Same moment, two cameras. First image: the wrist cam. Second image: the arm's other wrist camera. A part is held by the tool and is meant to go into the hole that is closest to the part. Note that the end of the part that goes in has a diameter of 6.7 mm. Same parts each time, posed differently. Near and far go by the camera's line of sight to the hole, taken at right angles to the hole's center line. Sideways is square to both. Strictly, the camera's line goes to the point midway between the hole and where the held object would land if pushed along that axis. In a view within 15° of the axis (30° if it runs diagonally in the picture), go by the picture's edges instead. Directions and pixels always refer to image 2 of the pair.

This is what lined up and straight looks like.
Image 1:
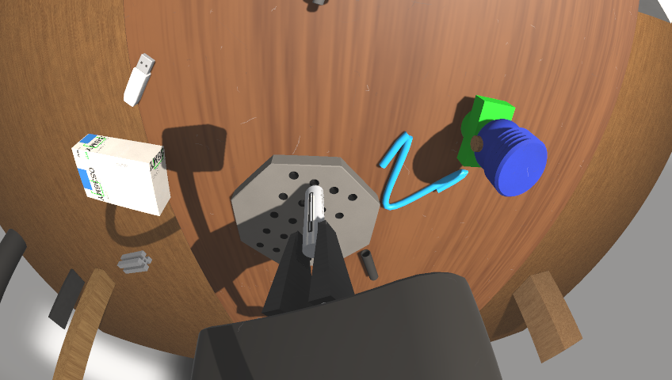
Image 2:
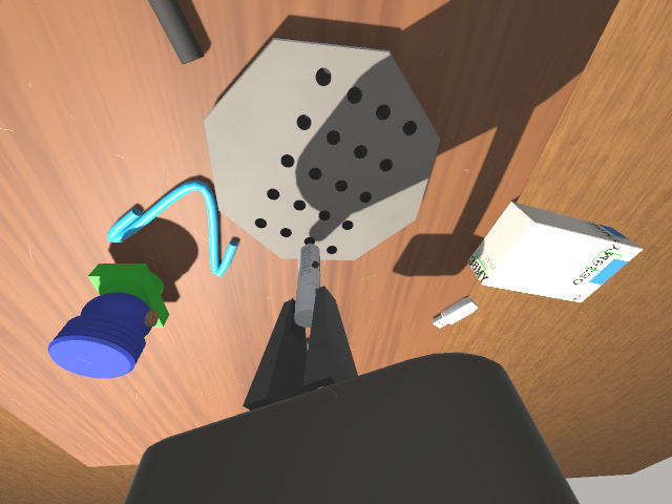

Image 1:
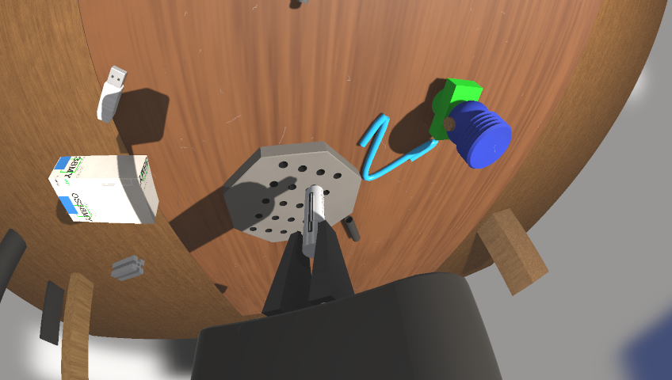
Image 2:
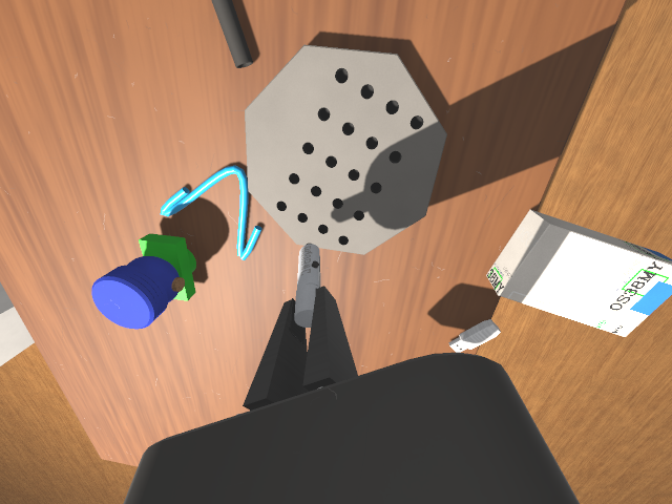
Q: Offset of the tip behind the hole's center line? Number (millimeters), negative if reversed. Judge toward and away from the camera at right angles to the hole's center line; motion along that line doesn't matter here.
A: 4
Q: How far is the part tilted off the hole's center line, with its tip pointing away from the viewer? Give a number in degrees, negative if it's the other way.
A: -5
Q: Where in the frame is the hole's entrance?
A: (323, 229)
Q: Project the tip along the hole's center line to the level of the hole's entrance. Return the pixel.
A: (316, 231)
